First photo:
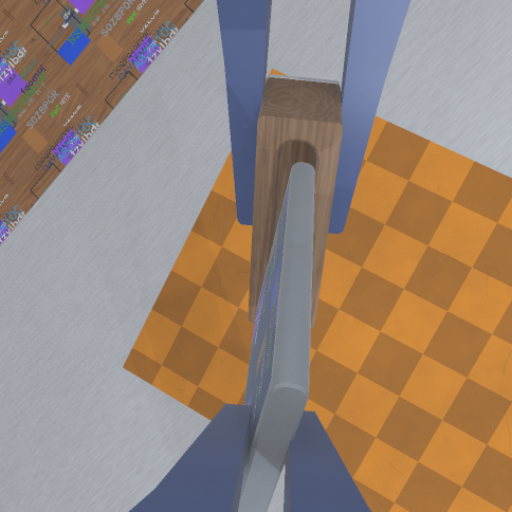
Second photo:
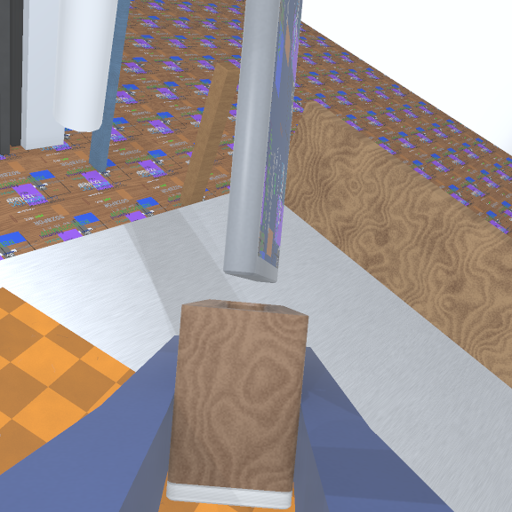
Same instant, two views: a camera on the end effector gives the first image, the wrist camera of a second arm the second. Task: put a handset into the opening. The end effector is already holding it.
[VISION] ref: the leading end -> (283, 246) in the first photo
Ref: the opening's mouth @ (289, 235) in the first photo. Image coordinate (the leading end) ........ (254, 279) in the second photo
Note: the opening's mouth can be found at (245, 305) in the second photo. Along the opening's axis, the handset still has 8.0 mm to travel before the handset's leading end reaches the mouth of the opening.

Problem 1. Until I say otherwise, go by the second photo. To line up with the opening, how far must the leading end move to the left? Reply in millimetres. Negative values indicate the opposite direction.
2
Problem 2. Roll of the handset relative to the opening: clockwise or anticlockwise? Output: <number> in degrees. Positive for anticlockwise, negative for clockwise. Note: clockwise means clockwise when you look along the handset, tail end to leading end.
-8
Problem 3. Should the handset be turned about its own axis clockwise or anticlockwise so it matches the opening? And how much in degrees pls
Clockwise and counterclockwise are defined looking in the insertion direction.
Anticlockwise, 8°
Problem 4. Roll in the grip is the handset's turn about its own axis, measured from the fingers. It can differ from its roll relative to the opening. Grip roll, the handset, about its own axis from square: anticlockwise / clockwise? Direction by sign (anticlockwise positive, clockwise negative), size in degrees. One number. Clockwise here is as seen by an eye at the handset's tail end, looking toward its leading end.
-8
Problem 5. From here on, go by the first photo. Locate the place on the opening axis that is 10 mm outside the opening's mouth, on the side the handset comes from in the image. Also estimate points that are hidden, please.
(288, 249)
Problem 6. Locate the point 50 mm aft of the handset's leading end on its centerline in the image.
(275, 332)
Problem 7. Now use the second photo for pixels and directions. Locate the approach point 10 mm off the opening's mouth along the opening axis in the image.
(248, 271)
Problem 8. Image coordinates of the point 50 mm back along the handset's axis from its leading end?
(270, 108)
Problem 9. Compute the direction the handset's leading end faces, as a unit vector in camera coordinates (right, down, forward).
[-0.09, 0.99, 0.05]
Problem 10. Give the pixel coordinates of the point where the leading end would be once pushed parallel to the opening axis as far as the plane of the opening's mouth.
(252, 305)
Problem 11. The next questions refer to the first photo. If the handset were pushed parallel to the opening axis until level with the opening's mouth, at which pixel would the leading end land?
(284, 235)
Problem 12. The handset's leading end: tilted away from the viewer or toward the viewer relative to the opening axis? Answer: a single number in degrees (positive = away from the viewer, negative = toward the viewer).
0
